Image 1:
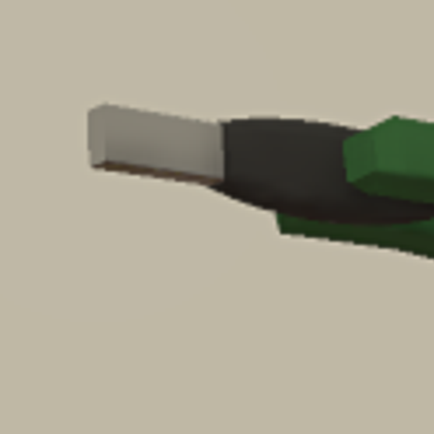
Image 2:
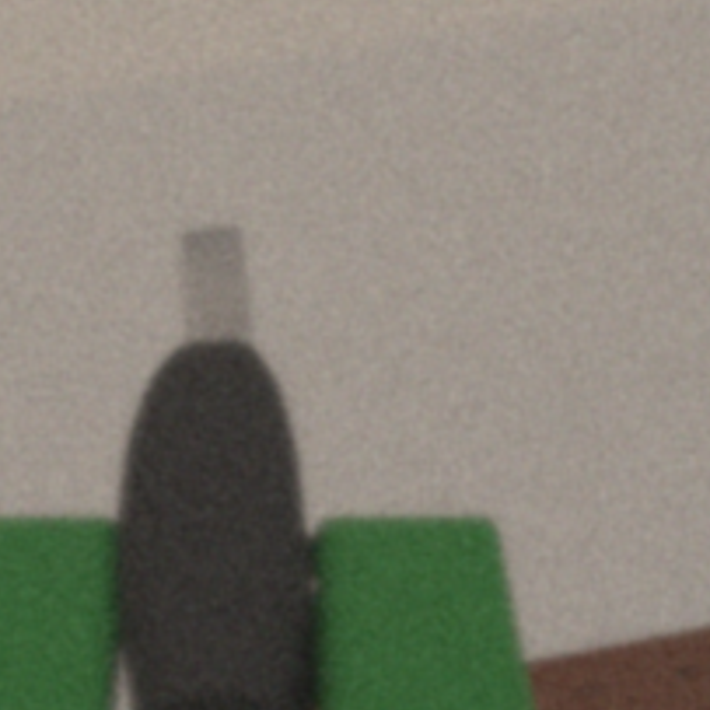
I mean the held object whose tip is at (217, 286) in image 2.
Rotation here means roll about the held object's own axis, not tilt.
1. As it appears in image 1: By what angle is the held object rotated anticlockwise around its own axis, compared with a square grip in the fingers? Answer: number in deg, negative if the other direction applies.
-6
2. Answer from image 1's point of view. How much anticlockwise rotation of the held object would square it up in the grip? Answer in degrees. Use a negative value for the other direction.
6
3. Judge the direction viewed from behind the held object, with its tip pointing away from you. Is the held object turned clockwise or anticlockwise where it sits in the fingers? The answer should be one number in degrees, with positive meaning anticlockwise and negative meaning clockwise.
6
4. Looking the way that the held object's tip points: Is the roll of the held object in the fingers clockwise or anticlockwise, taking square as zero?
anticlockwise
